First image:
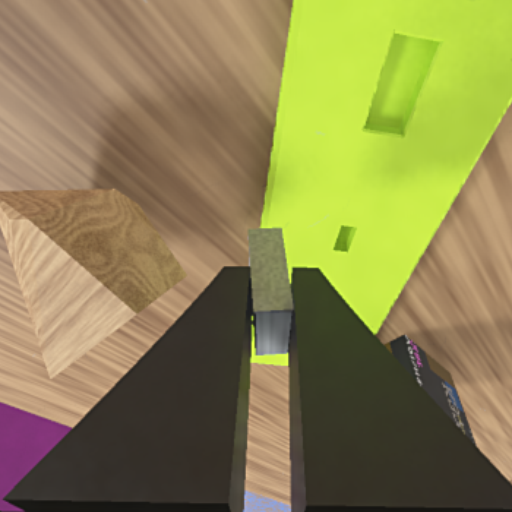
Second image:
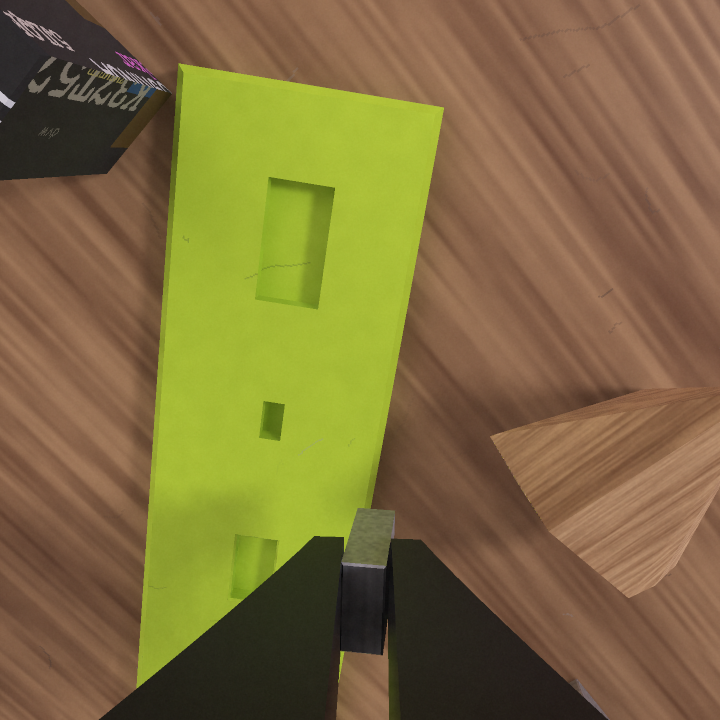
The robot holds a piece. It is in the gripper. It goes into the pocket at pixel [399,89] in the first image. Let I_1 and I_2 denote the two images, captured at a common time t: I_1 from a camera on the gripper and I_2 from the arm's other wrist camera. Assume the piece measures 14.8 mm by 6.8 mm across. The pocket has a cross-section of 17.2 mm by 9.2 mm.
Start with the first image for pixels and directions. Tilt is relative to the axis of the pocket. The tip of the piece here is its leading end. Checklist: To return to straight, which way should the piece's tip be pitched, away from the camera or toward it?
The tip should be pitched 8.2° away from the camera.

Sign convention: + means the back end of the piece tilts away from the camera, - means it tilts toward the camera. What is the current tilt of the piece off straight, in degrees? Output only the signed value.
+8.2

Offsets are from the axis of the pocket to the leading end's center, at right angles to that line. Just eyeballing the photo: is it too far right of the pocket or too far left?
It's too far left.

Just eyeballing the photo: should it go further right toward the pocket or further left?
It should go further right.

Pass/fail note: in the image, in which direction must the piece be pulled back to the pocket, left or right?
Right

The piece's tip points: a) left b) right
a

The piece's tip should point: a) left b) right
b

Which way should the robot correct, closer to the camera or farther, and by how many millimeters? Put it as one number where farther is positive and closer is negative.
-14 mm

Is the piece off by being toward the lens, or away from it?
Away from the lens, 14 mm.

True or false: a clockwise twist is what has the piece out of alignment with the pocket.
False

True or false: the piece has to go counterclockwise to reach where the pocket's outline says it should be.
False.

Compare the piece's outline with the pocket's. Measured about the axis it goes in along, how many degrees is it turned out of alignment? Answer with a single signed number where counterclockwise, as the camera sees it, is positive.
+7.8 degrees
